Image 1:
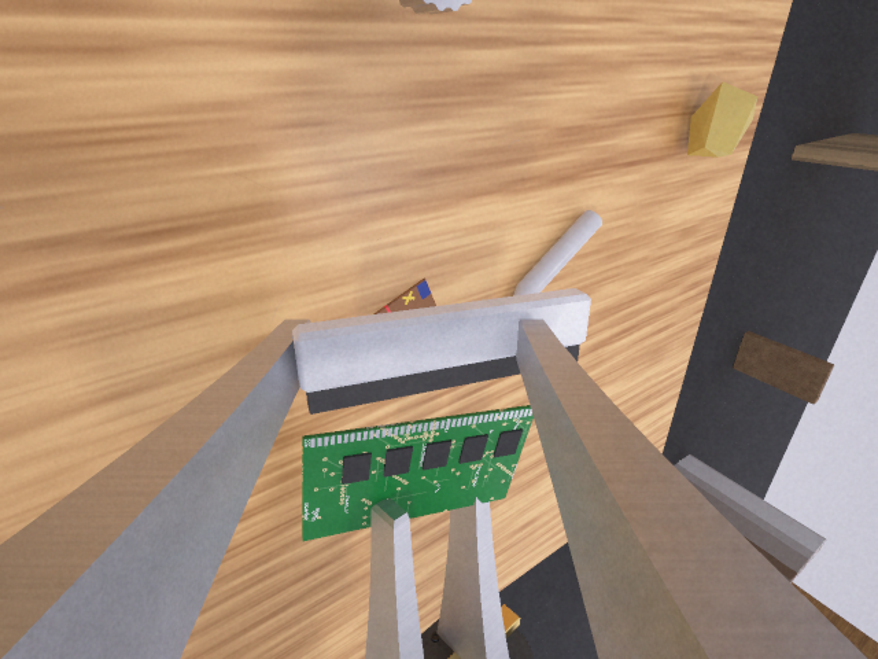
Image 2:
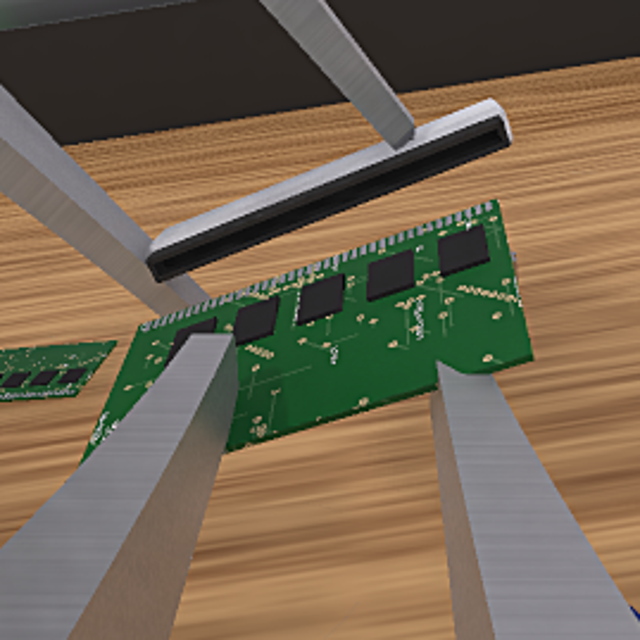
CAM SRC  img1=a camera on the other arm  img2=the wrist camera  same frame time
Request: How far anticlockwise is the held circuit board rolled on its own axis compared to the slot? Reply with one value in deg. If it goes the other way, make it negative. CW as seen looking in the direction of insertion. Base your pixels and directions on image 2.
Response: 0

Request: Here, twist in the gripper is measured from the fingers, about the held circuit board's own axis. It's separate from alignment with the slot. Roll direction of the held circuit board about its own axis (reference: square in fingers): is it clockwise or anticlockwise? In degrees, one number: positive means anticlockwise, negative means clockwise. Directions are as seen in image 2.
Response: +22

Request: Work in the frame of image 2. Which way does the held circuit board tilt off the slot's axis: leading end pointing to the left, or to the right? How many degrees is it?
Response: Left, 4°

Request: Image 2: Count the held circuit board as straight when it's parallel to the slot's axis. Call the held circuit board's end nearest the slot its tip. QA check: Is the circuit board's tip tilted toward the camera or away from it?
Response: The tip is tilted 12° toward the camera.

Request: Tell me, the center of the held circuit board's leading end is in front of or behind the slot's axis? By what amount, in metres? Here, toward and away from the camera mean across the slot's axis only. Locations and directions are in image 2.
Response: Behind, 0.0089 m

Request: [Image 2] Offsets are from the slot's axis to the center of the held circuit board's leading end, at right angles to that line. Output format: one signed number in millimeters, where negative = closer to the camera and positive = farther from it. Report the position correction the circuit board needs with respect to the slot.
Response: -8.9
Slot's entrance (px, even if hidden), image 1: (453, 382)
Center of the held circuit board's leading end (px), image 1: (430, 419)
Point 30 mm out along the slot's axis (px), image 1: (452, 462)
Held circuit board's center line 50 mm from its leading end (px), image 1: (411, 515)
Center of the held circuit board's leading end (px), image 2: (309, 267)
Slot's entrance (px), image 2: (322, 205)
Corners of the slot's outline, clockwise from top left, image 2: (154, 263), (496, 128), (501, 142), (160, 276)
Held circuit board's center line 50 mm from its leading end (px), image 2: (284, 429)
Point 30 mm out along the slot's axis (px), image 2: (310, 243)
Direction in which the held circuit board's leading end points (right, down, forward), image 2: [0.02, -0.60, 0.80]
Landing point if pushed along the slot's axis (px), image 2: (316, 244)
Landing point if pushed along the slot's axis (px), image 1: (429, 373)

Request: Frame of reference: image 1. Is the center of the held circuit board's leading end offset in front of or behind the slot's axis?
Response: Behind

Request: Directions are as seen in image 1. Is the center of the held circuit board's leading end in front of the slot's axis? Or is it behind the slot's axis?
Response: Behind
